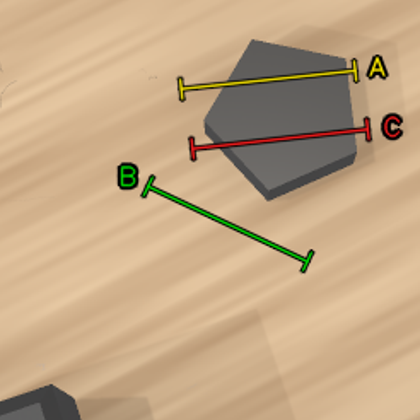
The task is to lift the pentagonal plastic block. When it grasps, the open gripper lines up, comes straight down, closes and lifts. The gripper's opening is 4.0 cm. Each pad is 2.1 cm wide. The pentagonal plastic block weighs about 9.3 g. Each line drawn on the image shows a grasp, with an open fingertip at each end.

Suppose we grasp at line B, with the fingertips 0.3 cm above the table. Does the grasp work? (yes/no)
no
